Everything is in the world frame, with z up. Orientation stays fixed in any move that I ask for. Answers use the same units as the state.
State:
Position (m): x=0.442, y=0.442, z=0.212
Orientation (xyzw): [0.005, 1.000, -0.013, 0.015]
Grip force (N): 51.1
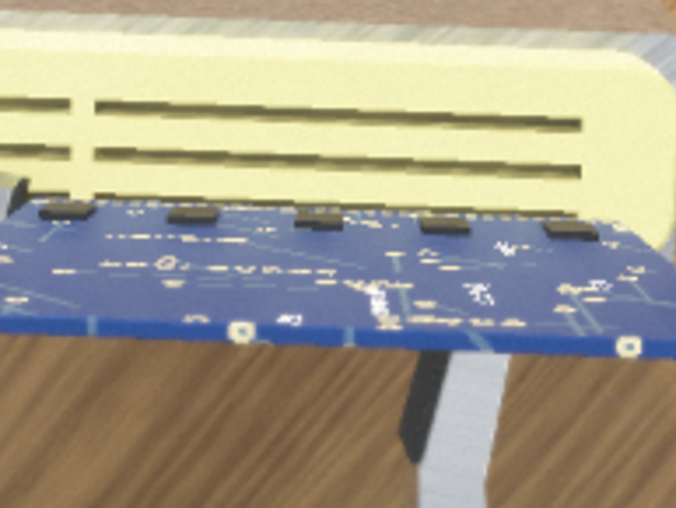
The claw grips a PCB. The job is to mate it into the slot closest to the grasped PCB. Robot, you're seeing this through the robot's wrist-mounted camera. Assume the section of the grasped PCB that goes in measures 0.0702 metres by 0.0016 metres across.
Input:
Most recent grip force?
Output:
51.1 N

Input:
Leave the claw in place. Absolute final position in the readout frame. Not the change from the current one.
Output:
x=0.442, y=0.442, z=0.212
